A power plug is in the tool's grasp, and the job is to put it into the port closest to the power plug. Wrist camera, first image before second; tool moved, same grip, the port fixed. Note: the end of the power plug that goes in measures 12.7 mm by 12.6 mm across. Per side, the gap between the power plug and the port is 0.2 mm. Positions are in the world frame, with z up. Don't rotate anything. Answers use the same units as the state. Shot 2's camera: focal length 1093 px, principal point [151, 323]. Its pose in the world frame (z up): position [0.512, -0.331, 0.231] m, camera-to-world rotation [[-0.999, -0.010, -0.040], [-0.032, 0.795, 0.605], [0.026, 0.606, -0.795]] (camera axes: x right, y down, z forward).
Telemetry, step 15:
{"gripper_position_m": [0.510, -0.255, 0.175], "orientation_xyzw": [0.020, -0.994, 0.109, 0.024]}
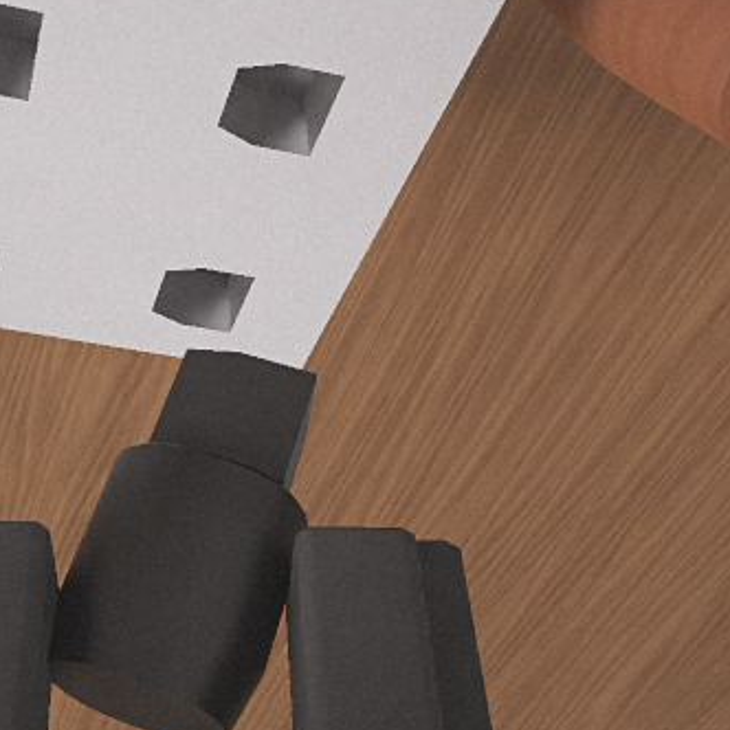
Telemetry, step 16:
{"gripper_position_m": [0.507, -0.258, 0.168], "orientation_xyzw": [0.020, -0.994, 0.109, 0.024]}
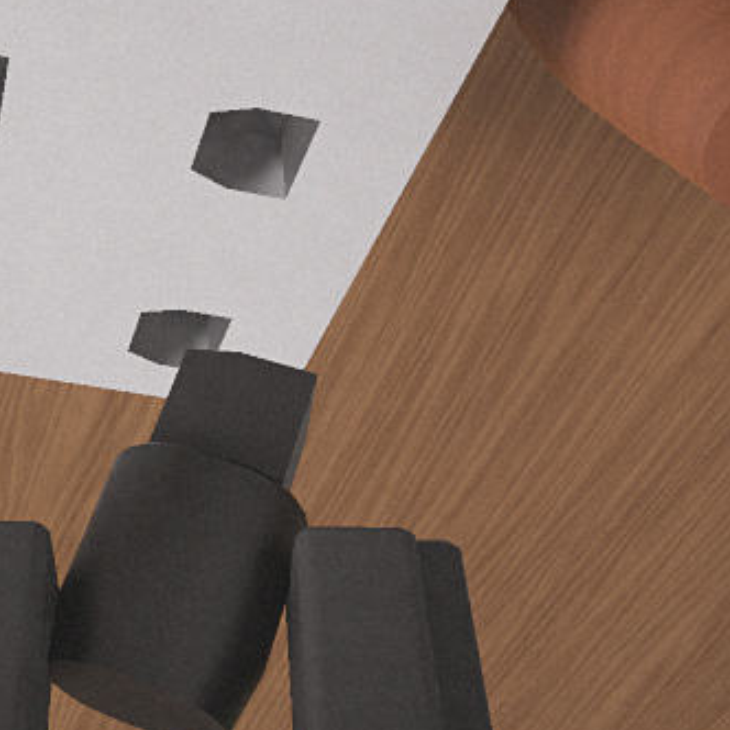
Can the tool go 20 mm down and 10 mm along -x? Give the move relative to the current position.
[-0.010, 0.000, -0.020]

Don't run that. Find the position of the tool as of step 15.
[0.510, -0.255, 0.175]

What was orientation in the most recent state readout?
[0.020, -0.994, 0.109, 0.024]

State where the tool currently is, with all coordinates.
[0.507, -0.258, 0.168]
